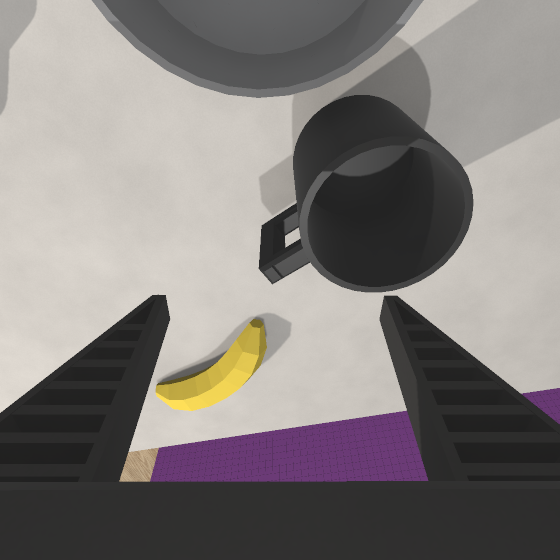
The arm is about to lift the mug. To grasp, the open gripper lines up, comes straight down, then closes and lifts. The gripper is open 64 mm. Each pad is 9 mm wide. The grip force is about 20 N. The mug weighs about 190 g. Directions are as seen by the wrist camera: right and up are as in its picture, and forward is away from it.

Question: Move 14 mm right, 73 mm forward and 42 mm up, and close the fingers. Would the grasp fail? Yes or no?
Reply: No

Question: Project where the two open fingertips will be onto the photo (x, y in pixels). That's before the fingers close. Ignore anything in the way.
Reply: (240, 209) and (372, 210)

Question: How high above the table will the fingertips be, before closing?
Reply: 62 mm

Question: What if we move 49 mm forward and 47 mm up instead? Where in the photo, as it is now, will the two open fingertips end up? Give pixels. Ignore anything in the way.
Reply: (200, 186) and (352, 187)

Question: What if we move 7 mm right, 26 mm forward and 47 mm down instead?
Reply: (208, 430) and (383, 430)

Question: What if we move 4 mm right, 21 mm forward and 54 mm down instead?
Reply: (196, 458) and (378, 458)

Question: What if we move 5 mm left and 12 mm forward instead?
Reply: (162, 304) and (357, 305)
